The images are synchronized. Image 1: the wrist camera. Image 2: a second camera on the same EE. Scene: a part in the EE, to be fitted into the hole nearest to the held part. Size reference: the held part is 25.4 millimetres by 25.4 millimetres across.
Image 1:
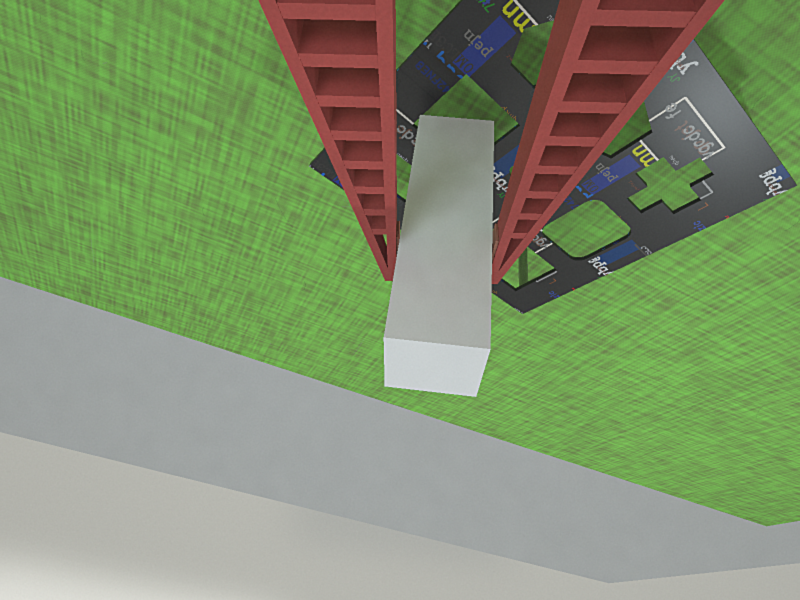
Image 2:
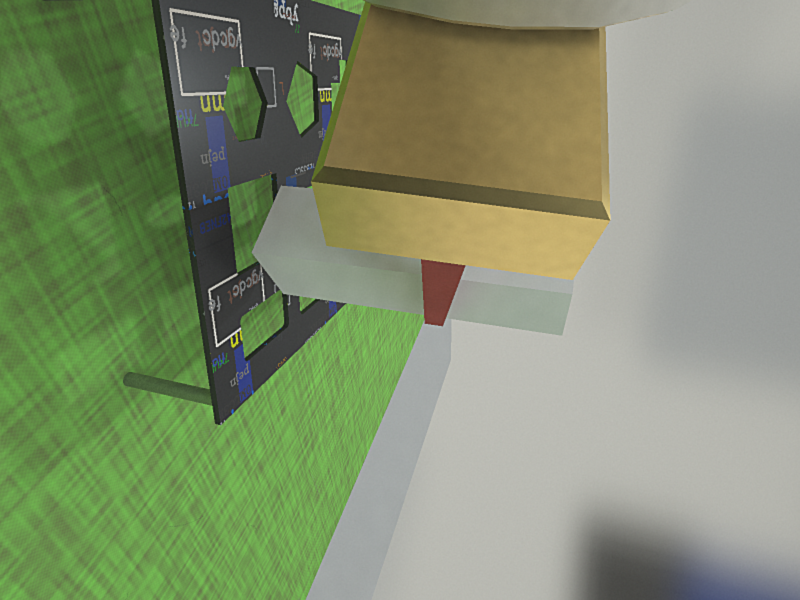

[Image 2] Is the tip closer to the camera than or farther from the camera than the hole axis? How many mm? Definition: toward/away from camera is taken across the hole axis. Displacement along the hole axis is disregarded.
farther, 1.8 mm
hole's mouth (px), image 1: (465, 125)
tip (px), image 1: (453, 148)
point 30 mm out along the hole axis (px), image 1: (460, 179)
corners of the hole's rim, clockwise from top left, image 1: (411, 125), (466, 74), (520, 125), (464, 168)
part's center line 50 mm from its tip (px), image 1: (443, 251)
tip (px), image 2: (282, 241)
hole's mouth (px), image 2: (257, 222)
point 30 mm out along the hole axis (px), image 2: (342, 232)
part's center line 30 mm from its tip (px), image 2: (368, 251)
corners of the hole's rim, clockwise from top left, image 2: (227, 188), (276, 172), (282, 250), (237, 276)
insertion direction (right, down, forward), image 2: [-0.95, -0.14, 0.27]
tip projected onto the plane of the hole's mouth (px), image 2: (259, 238)
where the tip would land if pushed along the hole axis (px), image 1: (454, 134)
